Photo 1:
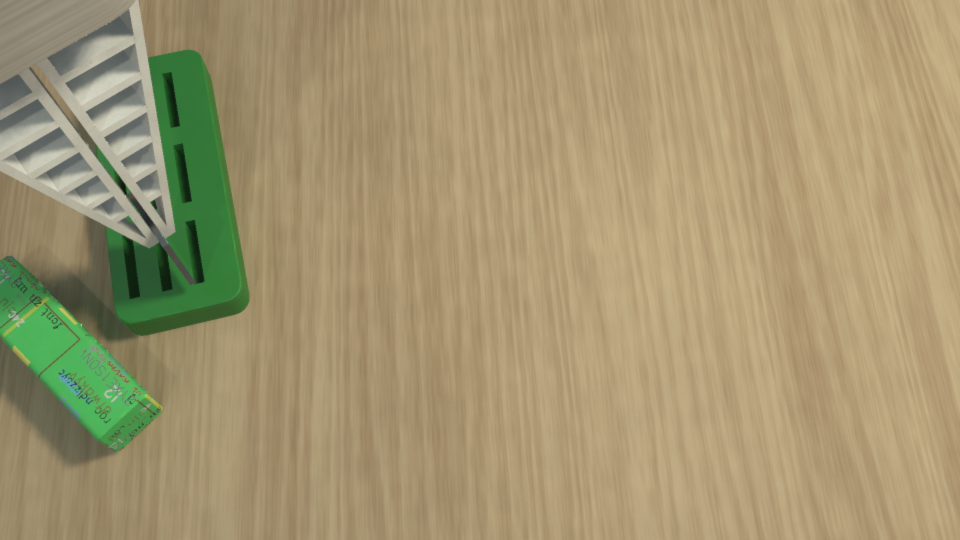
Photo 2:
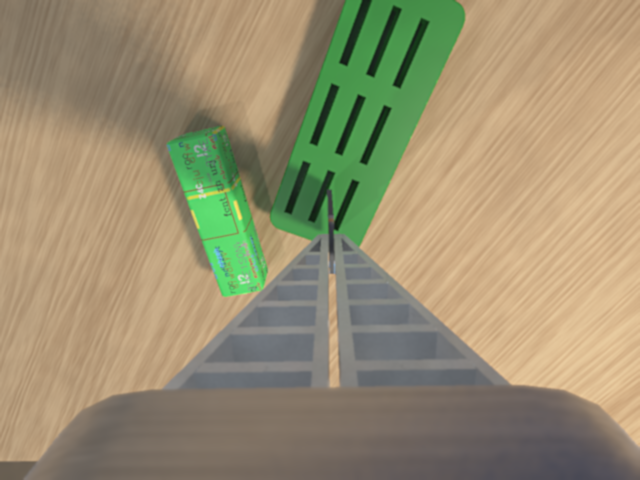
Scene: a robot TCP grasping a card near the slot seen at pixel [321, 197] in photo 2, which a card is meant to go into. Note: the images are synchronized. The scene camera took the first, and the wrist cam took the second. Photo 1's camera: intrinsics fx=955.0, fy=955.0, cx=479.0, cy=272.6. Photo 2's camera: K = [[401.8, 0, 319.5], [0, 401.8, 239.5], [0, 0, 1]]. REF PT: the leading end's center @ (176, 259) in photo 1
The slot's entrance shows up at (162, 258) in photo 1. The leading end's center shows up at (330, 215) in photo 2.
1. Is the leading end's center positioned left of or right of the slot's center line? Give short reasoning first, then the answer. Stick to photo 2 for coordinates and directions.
Leading end at (330, 215), slot at (321, 197)
Gap along the axis ≈ 6.2 mm
Pushed straight in, it lands at (329, 210)
Its miss has a component of 8.6 px right
Scale that way ≈ 2.21 px/mm
Offset = 8.6 / 2.21 = 3.9 mm
=> Right

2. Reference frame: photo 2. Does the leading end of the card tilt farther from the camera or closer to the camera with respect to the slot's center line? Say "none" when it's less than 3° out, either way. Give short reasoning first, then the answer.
If it were straight, the card would be seen about 21° from end-on
It's seen about 20° from end-on
Its tail end leans 21 - 20 = 1° closer to the camera, so its leading end points farther from the camera
=> none

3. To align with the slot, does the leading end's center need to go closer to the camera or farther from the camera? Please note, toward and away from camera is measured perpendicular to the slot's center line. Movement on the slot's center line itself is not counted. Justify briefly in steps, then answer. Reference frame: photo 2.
Photo 2: leading end at (330, 215), slot at (321, 197)
Photo 1: leading end at (176, 259), slot at (162, 258)
Let g be the gap along the axis, d the offset away from photo 2's camera, and s the offset to the right in photo 2
s ≈ 3.9 mm
In photo 2 it looks 8.0 mm out along the axis: 0.32 g + 0.95 d - 0.03 s = 8.0
In photo 1 it looks -2.7 mm out along the axis: 0.49 g - 0.87 d - 0.05 s = -2.7
Solving: g = 6.3 mm, d = 6.4 mm
=> Closer

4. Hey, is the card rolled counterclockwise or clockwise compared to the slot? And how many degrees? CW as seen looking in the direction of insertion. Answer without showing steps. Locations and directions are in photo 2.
23° counterclockwise
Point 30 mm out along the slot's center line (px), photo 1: (135, 222)
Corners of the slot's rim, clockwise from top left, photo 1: (153, 228), (163, 226), (172, 289), (162, 291)
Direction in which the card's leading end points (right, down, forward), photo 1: [0.00, 0.40, 0.92]
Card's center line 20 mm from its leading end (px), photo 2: (330, 233)
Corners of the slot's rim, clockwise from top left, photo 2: (327, 169), (335, 172), (315, 223), (307, 220)
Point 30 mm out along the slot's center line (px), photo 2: (320, 222)
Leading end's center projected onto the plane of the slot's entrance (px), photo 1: (181, 266)
